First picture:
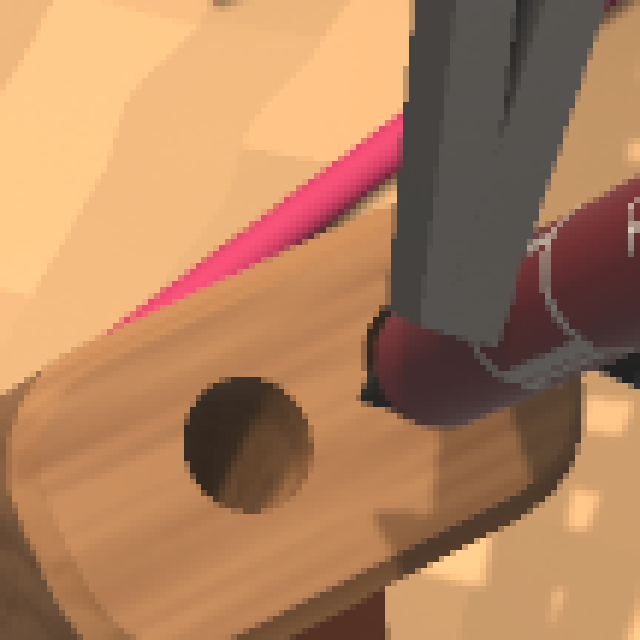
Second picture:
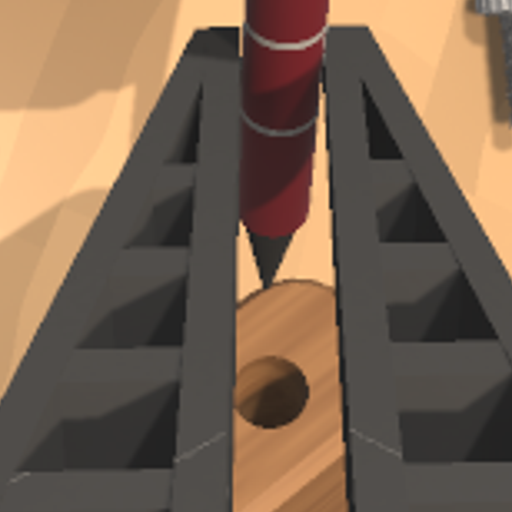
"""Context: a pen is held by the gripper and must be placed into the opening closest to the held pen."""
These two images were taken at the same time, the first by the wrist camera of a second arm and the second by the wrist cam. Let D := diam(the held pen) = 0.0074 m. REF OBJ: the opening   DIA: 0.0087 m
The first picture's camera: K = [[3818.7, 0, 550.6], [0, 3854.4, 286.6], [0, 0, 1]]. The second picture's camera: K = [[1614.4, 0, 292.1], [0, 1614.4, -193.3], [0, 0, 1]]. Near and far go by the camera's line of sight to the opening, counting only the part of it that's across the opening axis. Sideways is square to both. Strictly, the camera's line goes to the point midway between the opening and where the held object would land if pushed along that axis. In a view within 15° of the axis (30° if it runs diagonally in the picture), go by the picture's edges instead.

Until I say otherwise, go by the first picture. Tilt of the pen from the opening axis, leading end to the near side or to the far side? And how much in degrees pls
far side, 4.4°

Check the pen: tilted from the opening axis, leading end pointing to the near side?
no

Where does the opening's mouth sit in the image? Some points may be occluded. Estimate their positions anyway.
[248, 444]

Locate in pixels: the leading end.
[365, 397]

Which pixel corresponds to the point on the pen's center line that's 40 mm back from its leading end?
[612, 277]

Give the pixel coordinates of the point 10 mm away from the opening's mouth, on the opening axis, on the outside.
[304, 417]

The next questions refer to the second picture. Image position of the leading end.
[266, 287]

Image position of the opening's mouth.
[270, 391]

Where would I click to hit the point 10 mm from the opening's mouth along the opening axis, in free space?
[268, 344]

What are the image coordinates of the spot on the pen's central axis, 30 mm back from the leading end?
[280, 94]

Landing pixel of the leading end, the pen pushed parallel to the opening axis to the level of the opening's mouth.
[269, 386]

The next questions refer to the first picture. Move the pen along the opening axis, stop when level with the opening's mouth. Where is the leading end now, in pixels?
[247, 453]

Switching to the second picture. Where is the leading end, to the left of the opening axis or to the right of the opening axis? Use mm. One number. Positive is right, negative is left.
0.0
